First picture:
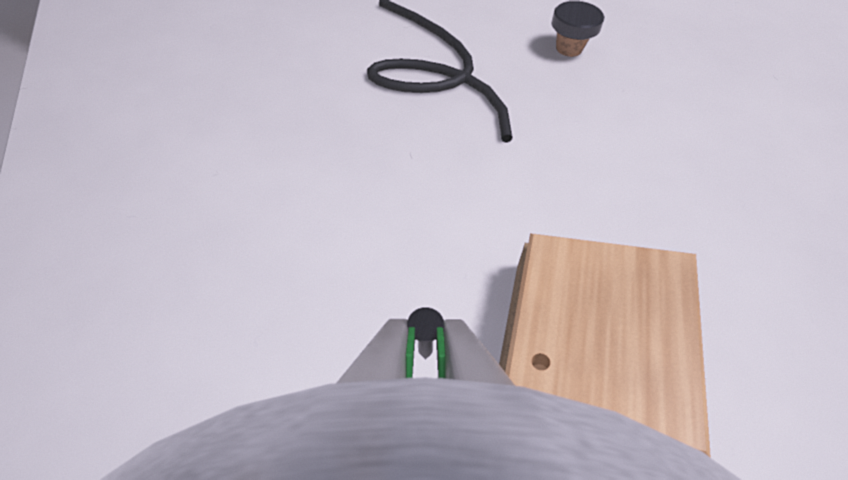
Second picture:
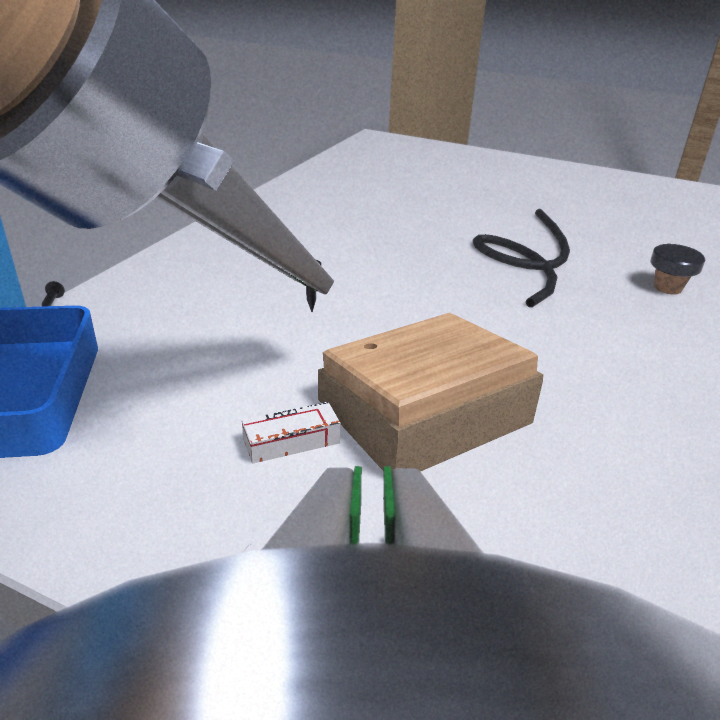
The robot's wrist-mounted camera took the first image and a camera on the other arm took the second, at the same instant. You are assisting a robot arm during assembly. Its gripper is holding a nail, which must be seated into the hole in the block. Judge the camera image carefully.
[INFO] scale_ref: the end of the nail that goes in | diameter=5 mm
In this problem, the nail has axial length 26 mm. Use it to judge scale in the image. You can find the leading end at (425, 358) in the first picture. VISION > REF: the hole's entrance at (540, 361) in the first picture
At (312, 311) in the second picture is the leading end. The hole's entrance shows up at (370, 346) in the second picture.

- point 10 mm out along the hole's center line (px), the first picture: (542, 348)
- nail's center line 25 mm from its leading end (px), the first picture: (425, 325)
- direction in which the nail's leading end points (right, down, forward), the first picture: [0.01, 0.59, 0.81]
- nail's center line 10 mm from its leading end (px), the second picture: (311, 294)
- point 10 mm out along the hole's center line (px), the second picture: (369, 326)
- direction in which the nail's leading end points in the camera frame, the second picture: [0.00, 0.83, 0.55]
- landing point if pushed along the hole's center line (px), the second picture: (313, 326)
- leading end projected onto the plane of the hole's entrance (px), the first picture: (428, 369)
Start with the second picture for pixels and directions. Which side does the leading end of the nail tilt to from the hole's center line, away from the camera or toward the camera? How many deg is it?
away, 7°
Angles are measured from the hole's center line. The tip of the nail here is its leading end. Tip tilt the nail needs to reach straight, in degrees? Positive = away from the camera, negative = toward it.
-7°
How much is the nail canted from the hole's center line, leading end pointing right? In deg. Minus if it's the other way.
-2
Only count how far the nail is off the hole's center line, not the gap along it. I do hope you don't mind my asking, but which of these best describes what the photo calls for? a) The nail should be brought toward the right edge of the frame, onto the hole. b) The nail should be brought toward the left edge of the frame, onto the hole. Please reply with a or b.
a
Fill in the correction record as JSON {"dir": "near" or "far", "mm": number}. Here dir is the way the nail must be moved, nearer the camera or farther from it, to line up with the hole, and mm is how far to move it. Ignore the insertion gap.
{"dir": "near", "mm": 27}
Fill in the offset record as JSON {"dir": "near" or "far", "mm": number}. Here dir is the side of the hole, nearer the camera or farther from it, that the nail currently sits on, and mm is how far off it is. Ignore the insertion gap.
{"dir": "far", "mm": 27}
